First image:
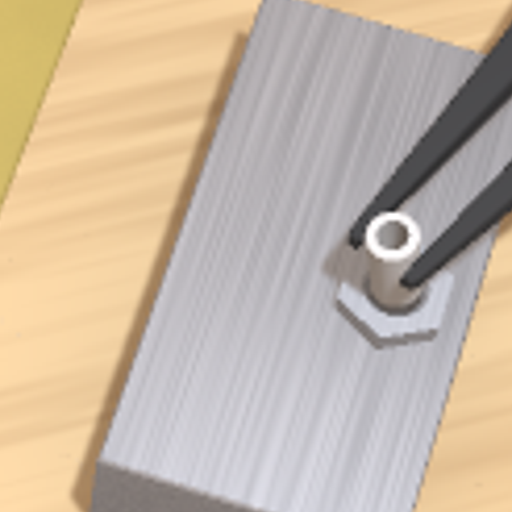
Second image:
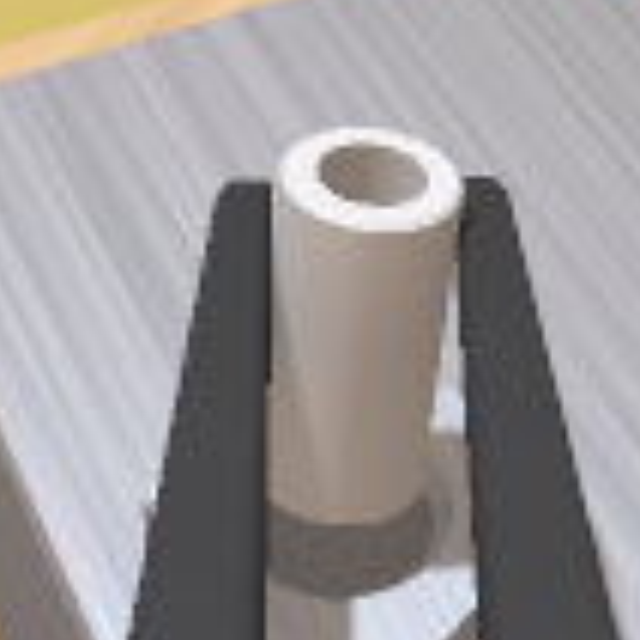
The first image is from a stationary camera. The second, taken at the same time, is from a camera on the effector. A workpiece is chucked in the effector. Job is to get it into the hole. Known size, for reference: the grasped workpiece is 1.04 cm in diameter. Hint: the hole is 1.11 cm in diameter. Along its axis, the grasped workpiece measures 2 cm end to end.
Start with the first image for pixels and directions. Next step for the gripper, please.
Tilt the workpiece's top 10 degrees right and 5 degrees to the far side, pivoting on its lower end. Move the workpiece 0.7 mm to the far side. Then guide it straight in.
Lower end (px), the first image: (396, 282)
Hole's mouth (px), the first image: (396, 287)
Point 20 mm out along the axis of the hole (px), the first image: (412, 236)
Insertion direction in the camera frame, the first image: [-0.04, 0.44, 0.90]
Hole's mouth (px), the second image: (340, 509)
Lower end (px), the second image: (336, 466)
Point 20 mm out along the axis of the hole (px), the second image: (332, 256)
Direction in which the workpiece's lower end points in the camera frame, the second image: [-0.08, 0.91, 0.40]
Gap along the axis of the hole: 2.8 mm
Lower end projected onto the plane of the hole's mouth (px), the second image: (337, 500)
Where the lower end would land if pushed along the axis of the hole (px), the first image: (394, 289)
